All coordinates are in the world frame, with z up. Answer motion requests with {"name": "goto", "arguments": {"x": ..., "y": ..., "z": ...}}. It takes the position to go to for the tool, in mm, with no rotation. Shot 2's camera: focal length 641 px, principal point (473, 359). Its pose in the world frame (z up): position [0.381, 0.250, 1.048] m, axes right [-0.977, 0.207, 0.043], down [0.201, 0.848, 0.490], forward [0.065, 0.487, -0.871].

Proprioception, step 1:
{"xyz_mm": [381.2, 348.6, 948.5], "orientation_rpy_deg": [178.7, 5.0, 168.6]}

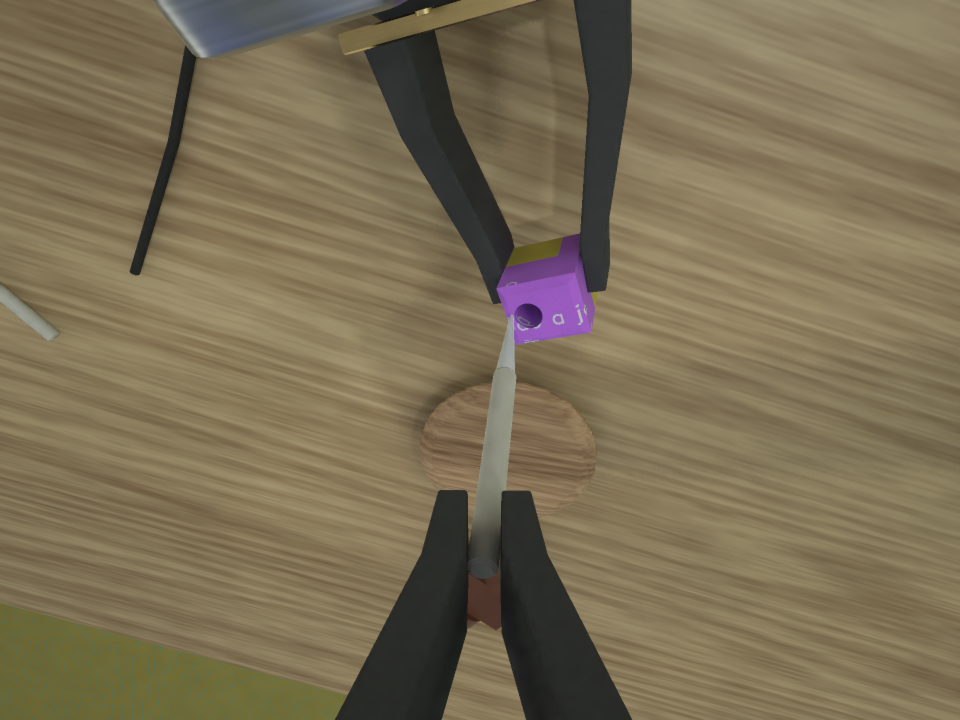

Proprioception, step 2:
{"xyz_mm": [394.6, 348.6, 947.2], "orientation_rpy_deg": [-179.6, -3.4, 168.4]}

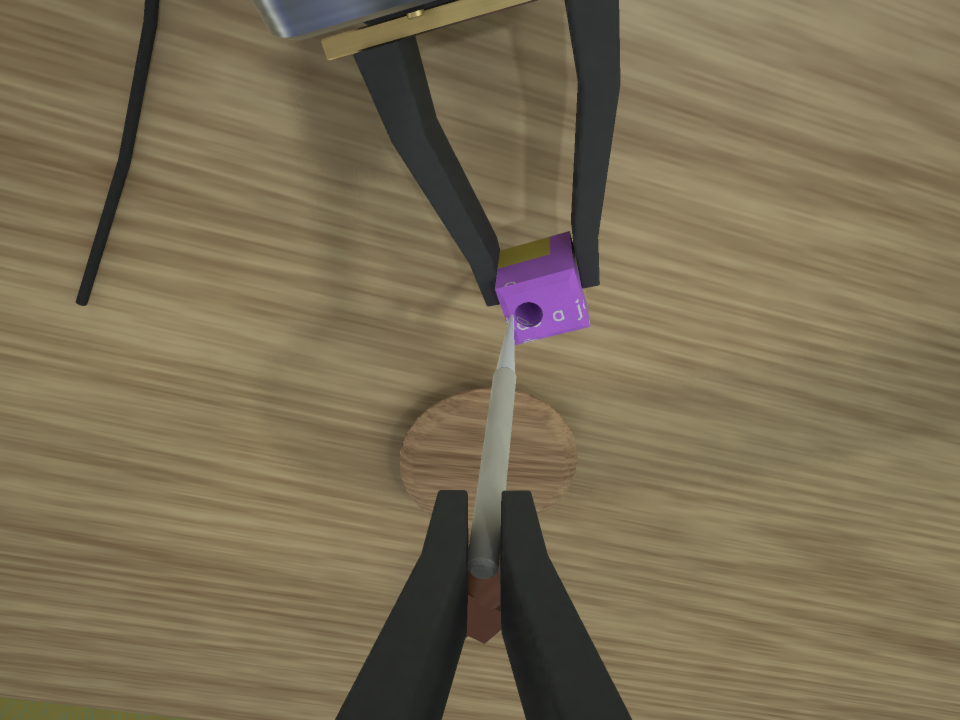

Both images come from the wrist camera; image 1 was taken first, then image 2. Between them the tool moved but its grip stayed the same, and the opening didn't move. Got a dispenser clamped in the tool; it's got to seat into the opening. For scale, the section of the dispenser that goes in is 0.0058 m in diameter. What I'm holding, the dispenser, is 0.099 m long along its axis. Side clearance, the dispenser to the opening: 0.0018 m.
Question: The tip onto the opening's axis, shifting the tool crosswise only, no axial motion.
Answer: {"name": "goto", "arguments": {"x": 389.2, "y": 349.1, "z": 947.9}}
